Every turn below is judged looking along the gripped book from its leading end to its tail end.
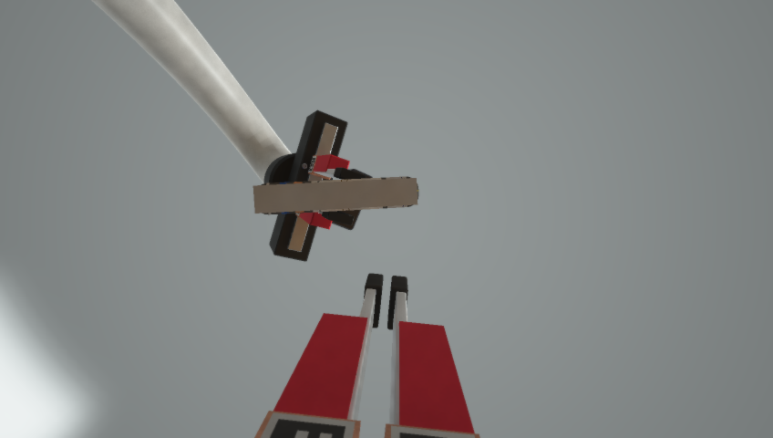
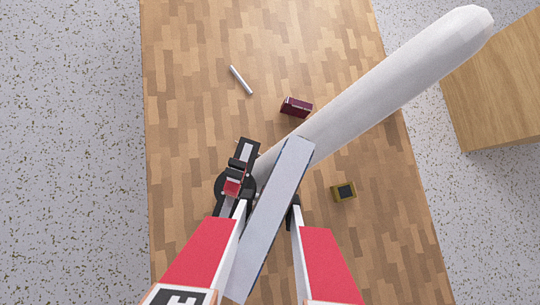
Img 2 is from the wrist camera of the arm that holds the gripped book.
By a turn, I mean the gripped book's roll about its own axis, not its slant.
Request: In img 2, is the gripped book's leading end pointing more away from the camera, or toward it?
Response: Away
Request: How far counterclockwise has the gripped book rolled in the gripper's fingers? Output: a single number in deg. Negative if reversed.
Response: 20
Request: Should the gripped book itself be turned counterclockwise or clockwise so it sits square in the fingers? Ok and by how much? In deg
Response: 20° clockwise
